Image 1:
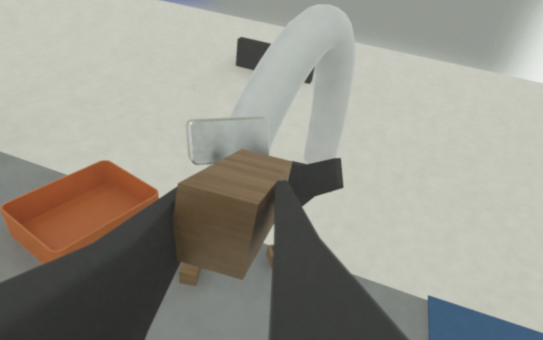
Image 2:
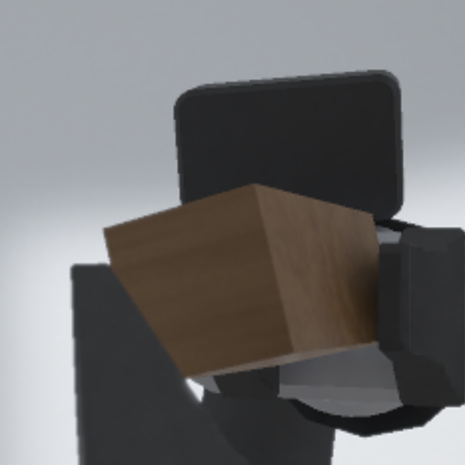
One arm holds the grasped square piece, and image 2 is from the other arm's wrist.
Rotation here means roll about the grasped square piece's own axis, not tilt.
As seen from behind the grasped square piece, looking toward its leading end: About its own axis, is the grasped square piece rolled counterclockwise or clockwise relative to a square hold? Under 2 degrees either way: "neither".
clockwise
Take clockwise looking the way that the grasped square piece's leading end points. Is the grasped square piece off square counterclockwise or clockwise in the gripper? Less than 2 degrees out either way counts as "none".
clockwise
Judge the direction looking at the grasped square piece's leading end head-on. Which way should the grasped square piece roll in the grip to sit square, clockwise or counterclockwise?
clockwise
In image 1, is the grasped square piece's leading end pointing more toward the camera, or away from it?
away
